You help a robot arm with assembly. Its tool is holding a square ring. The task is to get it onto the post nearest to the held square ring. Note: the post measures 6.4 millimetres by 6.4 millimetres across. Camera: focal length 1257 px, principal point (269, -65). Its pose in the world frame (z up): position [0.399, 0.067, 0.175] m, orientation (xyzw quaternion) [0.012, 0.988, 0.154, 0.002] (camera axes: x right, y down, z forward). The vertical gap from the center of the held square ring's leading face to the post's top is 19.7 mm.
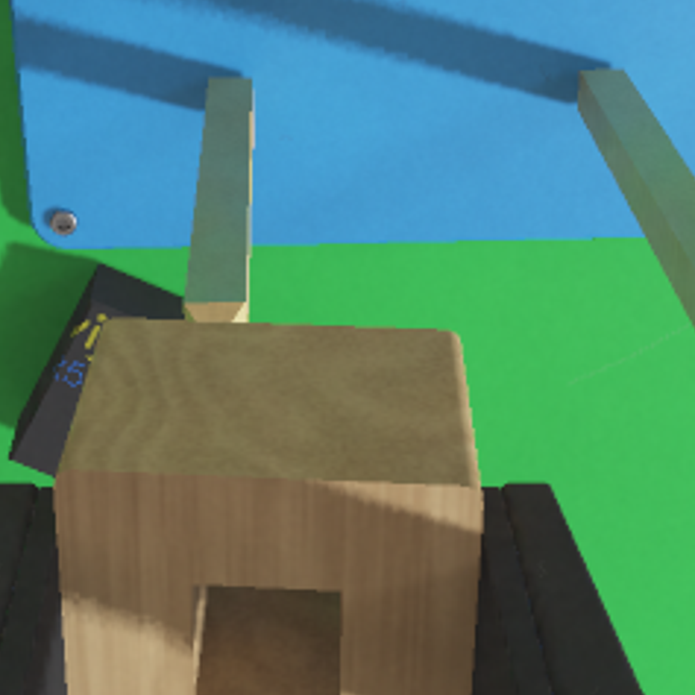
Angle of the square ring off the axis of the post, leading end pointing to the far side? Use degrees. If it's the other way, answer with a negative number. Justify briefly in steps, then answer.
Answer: Leading end at (279, 470)
10 mm back along its center line: (272, 558)
If it were straight, that would be at (280, 557)
The difference has a component of 0.5 px to the far side
At about 9.96 px/mm, that's 0.5 / 9.96 = 0.1 mm
Its rear end leans asin(0.1 / 10) = 1° that way, so its leading end points to the near side
Answer: -1

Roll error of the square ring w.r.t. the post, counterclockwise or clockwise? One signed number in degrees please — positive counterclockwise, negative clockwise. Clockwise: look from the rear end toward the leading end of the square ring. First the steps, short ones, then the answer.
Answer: Across its leading end, its midline runs from (107, 462) to (453, 477)
Matched to the post, that would run from (107, 466) to (453, 473)
So it's rolled about 1° clockwise
Answer: -1

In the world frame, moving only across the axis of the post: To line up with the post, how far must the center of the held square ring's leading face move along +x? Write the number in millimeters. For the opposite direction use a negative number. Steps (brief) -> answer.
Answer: Move right ≈ -6.5 mm, along [-1.00, 0.05, 0.00]
Move to the far side ≈ 0.4 mm, along [0.05, 1.00, 0.00]
x: -6.5 × -1.0 + 0.4 × 0.05 = 6.5 mm
Answer: 6.5

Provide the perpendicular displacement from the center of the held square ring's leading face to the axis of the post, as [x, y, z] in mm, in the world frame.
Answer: [6.5, 0.1, 0.0]

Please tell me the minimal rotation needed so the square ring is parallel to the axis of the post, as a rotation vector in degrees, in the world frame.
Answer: [0, -3, 0]

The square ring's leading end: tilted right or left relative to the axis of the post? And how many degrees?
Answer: right, 3°

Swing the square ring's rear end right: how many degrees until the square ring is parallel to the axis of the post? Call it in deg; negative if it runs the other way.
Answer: 3

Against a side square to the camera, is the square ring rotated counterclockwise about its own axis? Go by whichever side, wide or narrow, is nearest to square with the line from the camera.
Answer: yes
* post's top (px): (215, 336)
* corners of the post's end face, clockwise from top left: (195, 320), (233, 319), (234, 352), (196, 353)
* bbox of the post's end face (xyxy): [195, 319, 234, 353]
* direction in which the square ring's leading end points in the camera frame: [0.06, -0.31, 0.95]
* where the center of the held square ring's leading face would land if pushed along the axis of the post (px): (277, 334)
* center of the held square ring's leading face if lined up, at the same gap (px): (206, 472)
